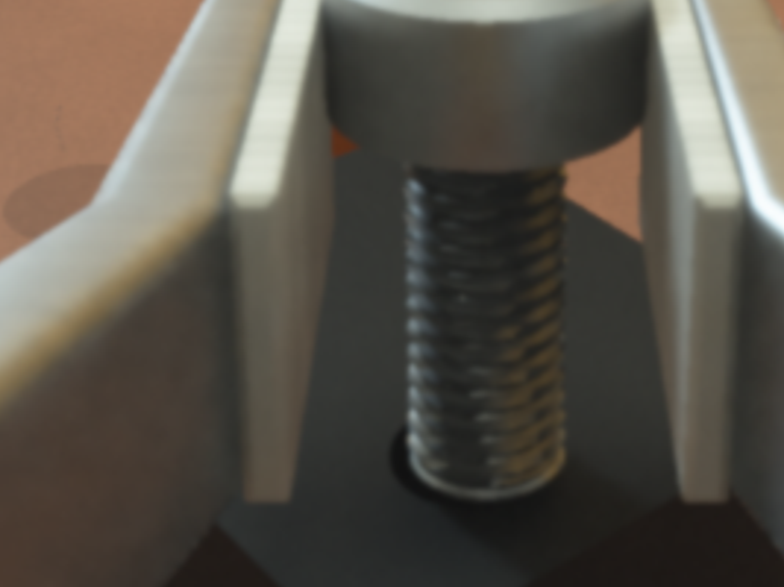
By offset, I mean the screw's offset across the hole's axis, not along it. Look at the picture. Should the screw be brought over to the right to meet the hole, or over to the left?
left

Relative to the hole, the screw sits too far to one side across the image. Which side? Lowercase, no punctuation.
right

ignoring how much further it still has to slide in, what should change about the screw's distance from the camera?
make it farther

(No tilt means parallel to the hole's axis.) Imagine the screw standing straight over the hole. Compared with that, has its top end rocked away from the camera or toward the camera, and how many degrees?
Away from the camera, 5 degrees.

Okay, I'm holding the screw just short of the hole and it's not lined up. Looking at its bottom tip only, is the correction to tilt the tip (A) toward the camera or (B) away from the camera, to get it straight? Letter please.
B
